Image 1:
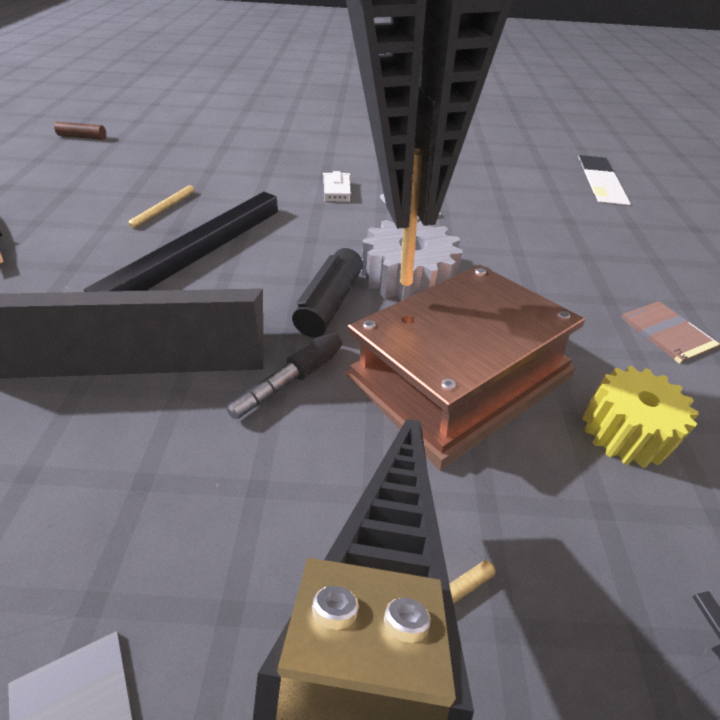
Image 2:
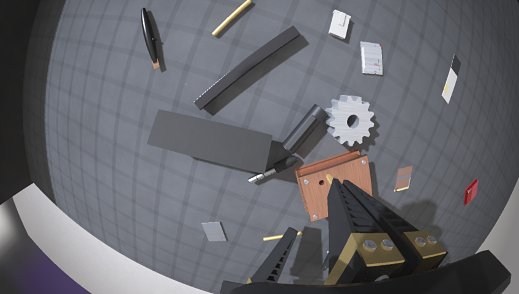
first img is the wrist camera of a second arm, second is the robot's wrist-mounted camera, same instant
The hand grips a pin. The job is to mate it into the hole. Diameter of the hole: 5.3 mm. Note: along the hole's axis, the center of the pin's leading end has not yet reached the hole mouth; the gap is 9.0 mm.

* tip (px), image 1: (406, 283)
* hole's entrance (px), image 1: (408, 319)
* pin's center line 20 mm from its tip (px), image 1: (409, 234)
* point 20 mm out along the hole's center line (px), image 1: (411, 271)
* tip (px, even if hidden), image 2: (328, 175)
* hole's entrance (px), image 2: (321, 182)
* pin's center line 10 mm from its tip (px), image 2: (331, 180)
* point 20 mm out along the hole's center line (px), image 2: (327, 191)
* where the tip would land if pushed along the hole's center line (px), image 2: (325, 172)
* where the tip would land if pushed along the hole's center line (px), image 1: (405, 303)
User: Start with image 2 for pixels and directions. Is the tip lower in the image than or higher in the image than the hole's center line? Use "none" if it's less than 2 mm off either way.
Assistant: higher
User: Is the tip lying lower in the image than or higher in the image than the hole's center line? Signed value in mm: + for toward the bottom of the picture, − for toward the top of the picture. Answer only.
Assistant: -10.0
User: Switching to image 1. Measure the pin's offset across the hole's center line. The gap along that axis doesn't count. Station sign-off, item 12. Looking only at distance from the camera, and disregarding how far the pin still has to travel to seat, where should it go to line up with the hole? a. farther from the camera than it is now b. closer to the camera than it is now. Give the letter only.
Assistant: b
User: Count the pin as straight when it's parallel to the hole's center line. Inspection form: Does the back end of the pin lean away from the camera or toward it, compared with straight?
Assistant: The back end leans 3.1° toward the camera.
